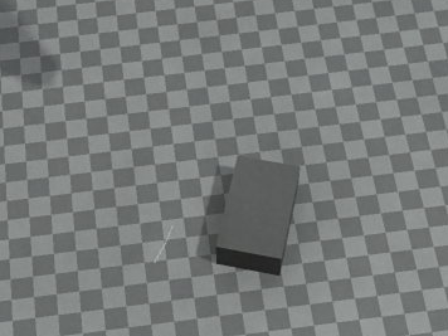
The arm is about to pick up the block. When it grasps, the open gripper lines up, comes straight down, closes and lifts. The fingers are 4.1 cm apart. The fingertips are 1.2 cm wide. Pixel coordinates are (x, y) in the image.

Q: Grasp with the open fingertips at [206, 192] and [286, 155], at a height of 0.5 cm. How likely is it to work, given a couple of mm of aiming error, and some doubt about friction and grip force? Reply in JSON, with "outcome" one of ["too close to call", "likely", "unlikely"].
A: {"outcome": "unlikely"}
